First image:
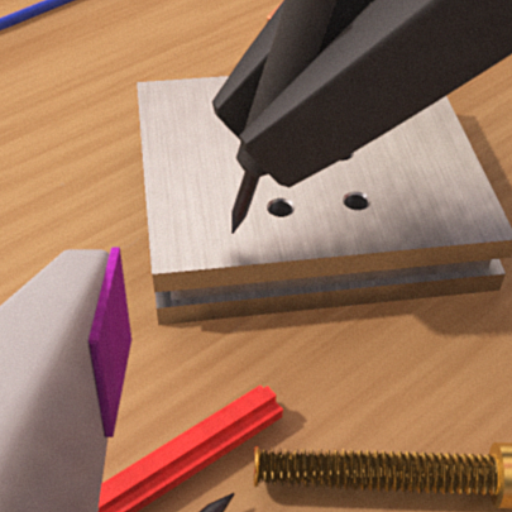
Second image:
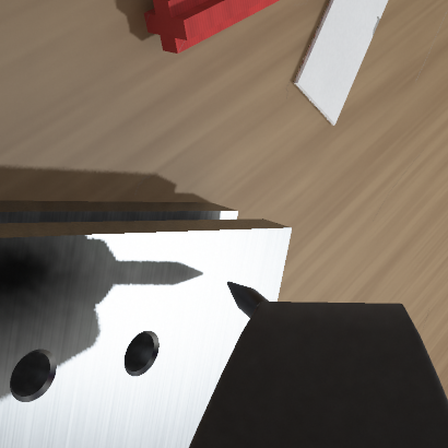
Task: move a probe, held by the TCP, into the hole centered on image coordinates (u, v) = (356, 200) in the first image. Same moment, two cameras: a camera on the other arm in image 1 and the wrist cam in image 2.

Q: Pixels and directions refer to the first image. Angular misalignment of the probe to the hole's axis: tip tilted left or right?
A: Left
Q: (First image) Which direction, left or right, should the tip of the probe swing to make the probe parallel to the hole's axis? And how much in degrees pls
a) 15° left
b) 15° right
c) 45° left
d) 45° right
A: b
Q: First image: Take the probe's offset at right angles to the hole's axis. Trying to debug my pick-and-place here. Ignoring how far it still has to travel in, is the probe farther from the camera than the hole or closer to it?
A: Closer
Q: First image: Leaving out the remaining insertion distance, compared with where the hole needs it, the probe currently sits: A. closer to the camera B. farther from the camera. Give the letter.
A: A
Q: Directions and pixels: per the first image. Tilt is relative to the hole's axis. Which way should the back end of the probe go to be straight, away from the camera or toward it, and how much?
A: Toward the camera, 13 degrees.
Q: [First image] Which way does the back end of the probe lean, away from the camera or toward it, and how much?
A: Away from the camera, 13 degrees.
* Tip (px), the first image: (232, 233)
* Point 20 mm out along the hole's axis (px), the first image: (365, 132)
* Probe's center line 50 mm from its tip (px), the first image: (305, 16)
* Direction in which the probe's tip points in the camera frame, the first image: [-0.30, 0.78, 0.56]
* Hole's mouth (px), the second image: (33, 375)
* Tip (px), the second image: (228, 282)
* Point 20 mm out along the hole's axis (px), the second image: (157, 437)
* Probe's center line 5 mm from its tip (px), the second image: (246, 298)
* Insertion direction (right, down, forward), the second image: [-0.85, -0.28, 0.45]
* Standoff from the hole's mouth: 2.8 mm
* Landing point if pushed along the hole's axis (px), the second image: (213, 277)
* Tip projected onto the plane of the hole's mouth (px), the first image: (232, 242)
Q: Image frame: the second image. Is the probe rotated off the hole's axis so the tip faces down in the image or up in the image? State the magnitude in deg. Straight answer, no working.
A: Up, 15°
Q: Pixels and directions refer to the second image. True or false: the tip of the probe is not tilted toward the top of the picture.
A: False
